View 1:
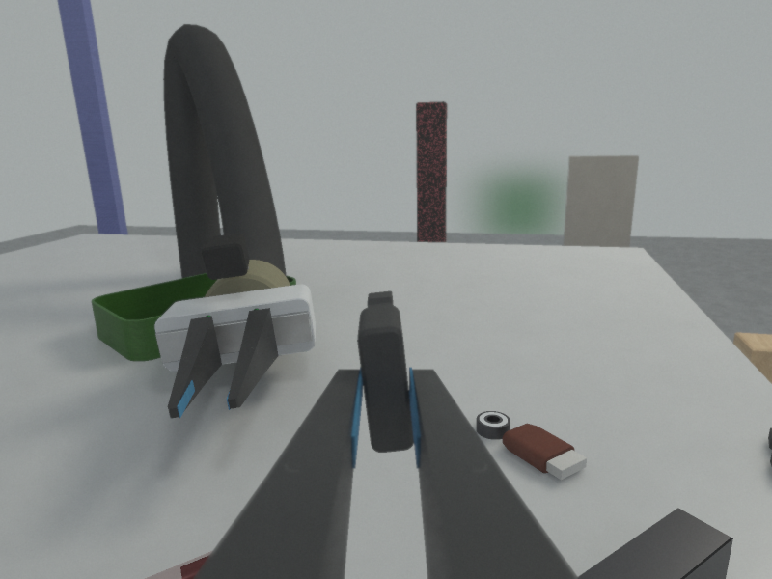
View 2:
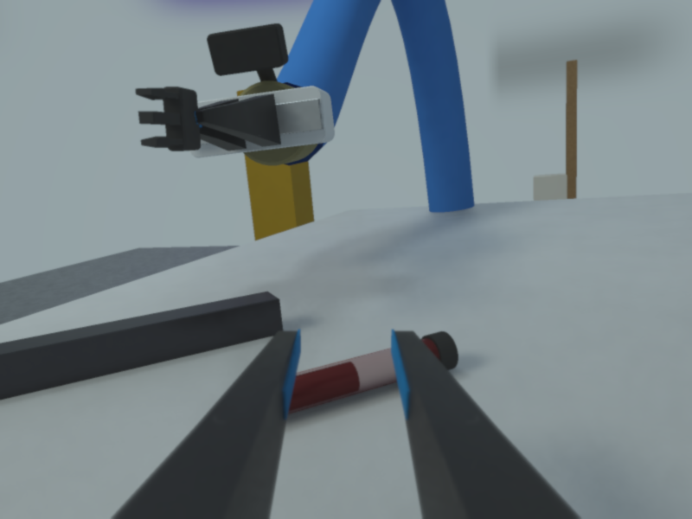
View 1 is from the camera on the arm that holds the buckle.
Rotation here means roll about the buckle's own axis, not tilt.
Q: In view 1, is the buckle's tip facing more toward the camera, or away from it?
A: away
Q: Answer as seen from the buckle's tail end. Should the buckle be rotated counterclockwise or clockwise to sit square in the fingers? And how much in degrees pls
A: clockwise, 6.3°
